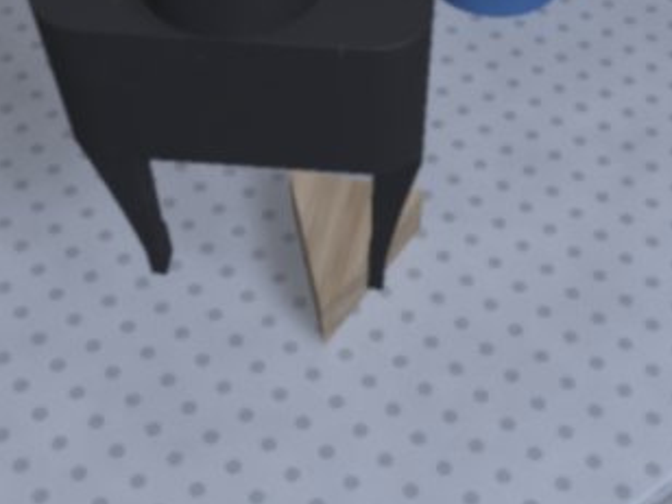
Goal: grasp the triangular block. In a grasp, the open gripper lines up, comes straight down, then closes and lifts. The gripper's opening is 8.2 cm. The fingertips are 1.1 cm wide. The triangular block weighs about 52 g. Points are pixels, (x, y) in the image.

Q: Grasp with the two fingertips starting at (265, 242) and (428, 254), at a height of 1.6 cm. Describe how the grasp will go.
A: It's held firmly, and lifts cleanly.
